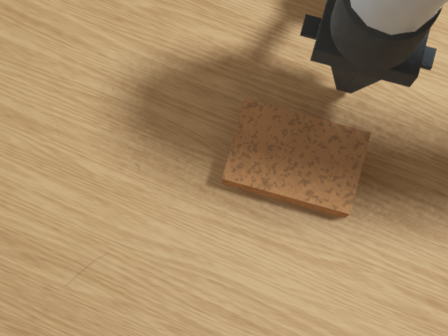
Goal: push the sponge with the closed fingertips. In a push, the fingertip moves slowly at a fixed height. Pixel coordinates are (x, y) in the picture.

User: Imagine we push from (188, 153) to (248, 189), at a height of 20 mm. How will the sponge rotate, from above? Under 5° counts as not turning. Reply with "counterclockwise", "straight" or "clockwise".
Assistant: counterclockwise
